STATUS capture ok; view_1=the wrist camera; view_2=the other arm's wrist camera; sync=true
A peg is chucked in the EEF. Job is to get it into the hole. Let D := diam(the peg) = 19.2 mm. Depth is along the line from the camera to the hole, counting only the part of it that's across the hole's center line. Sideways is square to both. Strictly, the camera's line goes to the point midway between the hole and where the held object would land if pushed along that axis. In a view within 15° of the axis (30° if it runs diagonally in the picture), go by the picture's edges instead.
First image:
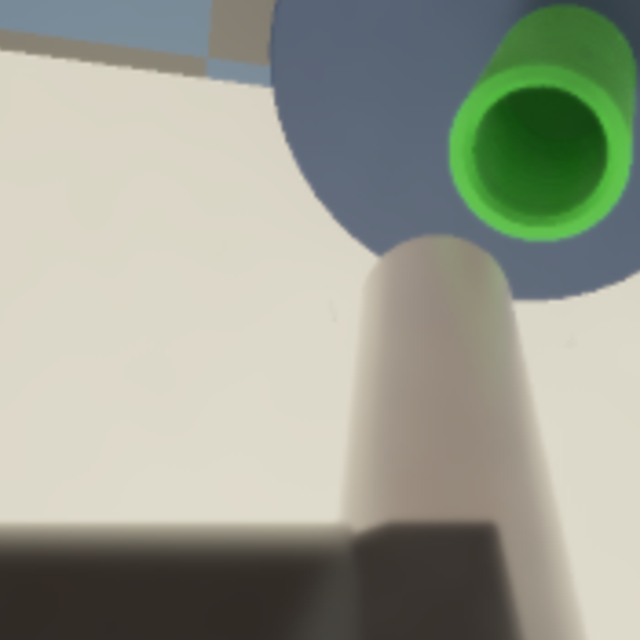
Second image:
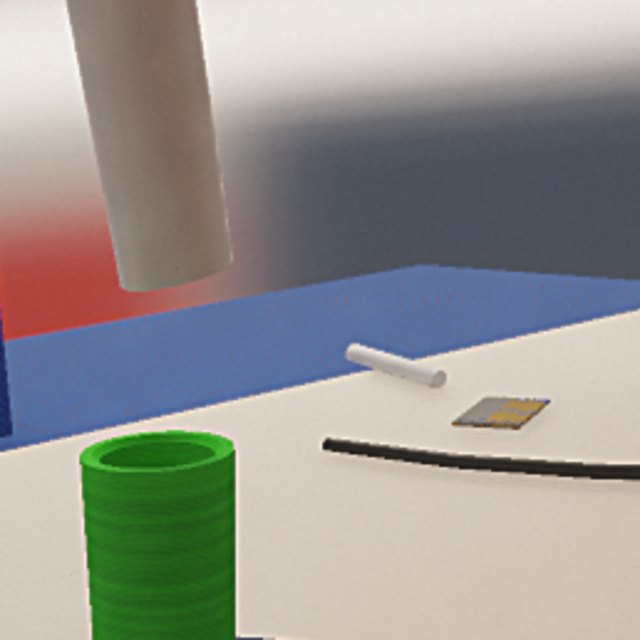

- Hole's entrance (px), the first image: (540,153)
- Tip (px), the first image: (435,308)
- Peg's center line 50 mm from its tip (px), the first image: (446,491)
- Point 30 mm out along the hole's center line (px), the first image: (519,217)
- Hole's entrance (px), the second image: (156,450)
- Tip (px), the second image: (176,272)
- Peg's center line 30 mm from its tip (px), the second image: (143,73)
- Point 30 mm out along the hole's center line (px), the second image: (149,258)
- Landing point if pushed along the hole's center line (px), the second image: (180,423)
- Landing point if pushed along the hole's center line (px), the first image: (463,243)

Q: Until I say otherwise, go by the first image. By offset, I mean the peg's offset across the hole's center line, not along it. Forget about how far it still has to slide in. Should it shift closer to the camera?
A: Yes

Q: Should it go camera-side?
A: Yes.

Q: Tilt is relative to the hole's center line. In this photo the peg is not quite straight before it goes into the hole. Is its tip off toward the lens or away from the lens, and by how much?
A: Away from the lens, 5°

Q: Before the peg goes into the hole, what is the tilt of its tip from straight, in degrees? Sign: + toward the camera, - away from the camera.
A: -5°

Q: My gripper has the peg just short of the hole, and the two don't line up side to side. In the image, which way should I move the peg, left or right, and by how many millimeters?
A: Right, 5.7 mm

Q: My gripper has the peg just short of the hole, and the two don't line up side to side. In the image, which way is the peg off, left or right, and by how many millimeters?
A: Left, 5.7 mm

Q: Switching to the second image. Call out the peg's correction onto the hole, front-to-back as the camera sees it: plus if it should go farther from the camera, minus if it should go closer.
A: -17.1 mm

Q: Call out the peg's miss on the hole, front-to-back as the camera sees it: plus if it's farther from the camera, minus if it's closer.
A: +17.1 mm
